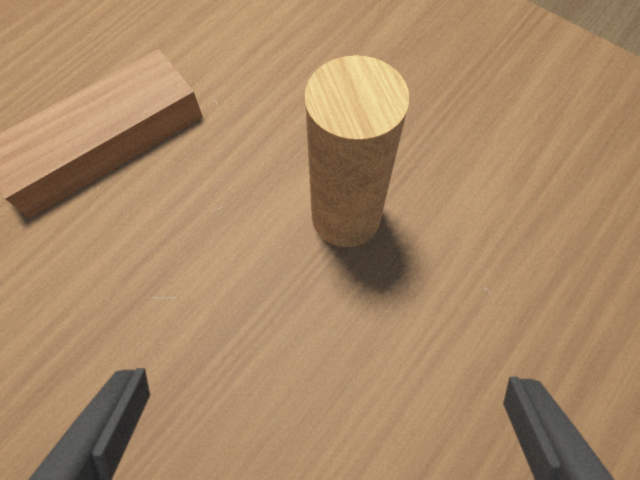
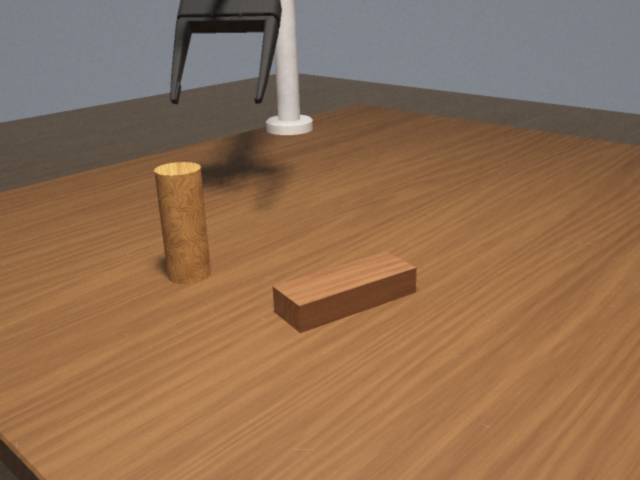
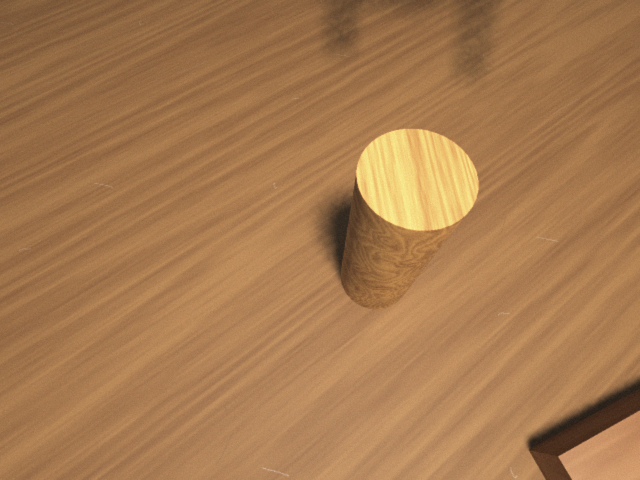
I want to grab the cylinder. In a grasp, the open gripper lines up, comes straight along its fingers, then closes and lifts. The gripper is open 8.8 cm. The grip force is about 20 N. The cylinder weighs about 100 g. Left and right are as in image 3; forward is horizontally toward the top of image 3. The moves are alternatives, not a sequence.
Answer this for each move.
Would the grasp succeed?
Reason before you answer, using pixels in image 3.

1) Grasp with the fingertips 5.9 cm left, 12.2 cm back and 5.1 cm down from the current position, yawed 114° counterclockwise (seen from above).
Open fingertips: (349, 116) and (395, 316)
Their height above the table: 10.3 cm
Way in: clear.
The fingers overlap it by 1.0 cm from their tips.
They meet a corner or a slope.
That's too steep for friction to hold.
Answer: No.

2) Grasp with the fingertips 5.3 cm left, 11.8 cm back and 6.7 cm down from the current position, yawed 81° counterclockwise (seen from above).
Open fingertips: (339, 305) and (412, 139)
Their height above the table: 8.7 cm
Way in: clear.
The fingers overlap it by 2.1 cm from their tips.
Width at the pads: 4.1 cm
Once gripped, the pads press on it about 15° from head-on.
Weight: about 100 g
Center of mass: (389, 240)
The pads can hold that.
Answer: Yes.

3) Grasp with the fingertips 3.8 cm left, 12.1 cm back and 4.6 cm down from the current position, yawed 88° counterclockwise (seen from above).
Open fingertips: (406, 306) and (448, 108)
Their height above the table: 10.9 cm
Way in: clear.
The fingers overlap it by 1.3 cm from their tips.
Width at the pads: 4.3 cm
Once gripped, the pads press on it head-on.
Weight: about 100 g
Center of mass: (389, 240)
The pads can hold that.
Answer: Yes.

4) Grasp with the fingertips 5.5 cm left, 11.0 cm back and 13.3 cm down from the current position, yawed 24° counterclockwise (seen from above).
Open fingertips: (286, 265) and (429, 244)
Their height above the table: 2.2 cm
Way in: clear.
The fingers overlap it by 2.2 cm from their tips.
Width at the pads: 4.1 cm
Once gripped, the pads press on it about 20° from head-on.
Weight: about 100 g
Center of mass: (389, 240)
The pads can hold that.
Answer: Yes.

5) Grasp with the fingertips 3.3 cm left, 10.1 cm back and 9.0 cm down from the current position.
Open fingertips: (325, 187) and (497, 227)
Their height above the table: 6.4 cm
Way in: clear.
The fingers overlap it by 1.0 cm from their tips.
They meet a corner or a slope.
That's too steep for friction to hold.
Answer: No.

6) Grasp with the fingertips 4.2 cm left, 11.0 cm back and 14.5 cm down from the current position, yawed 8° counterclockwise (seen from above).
Open fingertips: (308, 252) and (447, 269)
Their height above the table: 1.0 cm
Way in: clear.
The fingers overlap it by 2.3 cm from their tips.
Width at the pads: 4.2 cm
Once gripped, the pads press on it about 15° from head-on.
Weight: about 100 g
Center of mass: (389, 240)
The pads can hold that.
Answer: Yes.
